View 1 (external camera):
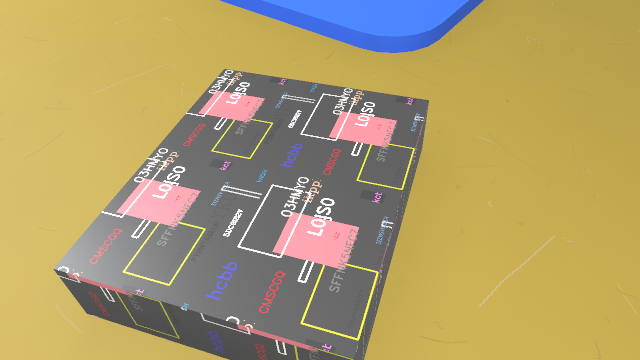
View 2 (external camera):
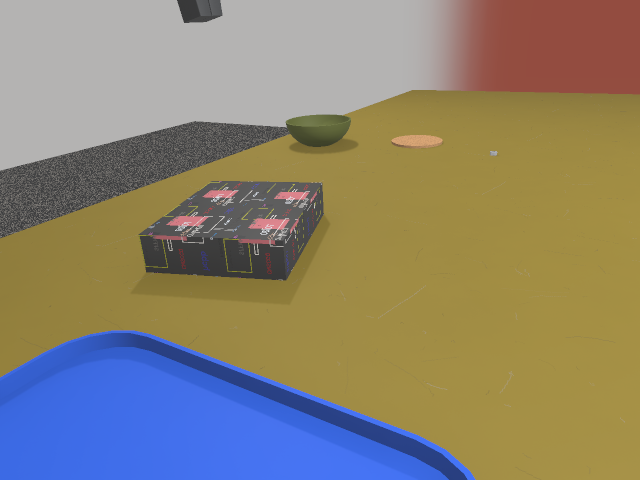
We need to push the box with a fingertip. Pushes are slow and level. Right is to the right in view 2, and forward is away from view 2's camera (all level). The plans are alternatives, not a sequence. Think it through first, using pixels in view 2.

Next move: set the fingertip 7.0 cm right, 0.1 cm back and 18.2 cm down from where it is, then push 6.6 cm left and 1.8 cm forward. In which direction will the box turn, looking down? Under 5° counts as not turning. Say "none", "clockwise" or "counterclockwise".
Center of mass: [243, 222]
Path: [314, 248] to [240, 243]
Looking along the push, its line passes 4.7 cm left of the center of mass.
Pushing on the left turns it clockwise.
Answer: clockwise

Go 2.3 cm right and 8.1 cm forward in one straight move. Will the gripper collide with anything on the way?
Path of the gripper's tip: [203, 19] to [250, 18]
Height above the table: 20.0 cm to 20.0 cm
Nothing is in the way.
Answer: No.

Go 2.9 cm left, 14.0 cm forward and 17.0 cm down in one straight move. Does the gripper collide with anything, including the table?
Path of the gripper's tip: [203, 19] to [226, 189]
Height above the table: 20.0 cm to 3.0 cm
After 21.2 cm, a finger hits the box at [219, 184].
Answer: Yes.

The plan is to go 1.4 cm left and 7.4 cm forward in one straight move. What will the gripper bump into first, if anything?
Path of the gripper's tip: [203, 19] to [205, 20]
Height above the table: 20.0 cm to 20.0 cm
Nothing is in the way.
Answer: Nothing

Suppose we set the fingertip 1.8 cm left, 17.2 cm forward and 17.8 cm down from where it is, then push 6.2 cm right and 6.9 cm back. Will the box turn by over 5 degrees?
Center of mass: [243, 222]
Path: [241, 187] to [290, 204]
Looking along the push, its line passes 5.7 cm left of the center of mass.
Pushing on the left turns it clockwise.
Answer: Yes

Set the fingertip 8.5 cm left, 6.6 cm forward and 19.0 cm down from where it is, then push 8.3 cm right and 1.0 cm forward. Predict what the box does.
Center of mass: [243, 222]
Path: [159, 234] to [244, 226]
Looking along the push, its line passes 0.9 cm left of the center of mass.
Pushing on the left turns it clockwise.
Answer: It slides, and turns clockwise by about 10° (seen from above).

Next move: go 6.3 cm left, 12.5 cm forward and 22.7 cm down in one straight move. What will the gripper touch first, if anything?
Path of the gripper's tip: [203, 19] to [200, 243]
Height above the table: 20.0 cm to -2.7 cm
After 19.2 cm, a finger hits the box at [194, 198].
Answer: The box

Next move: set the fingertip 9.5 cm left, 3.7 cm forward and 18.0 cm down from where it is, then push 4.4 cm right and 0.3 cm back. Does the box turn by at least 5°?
Center of mass: [243, 222]
Path: [137, 237] to [184, 236]
Looking along the push, its line passes 3.6 cm right of the center of mass.
Pushing on the right turns it counterclockwise.
Answer: Yes
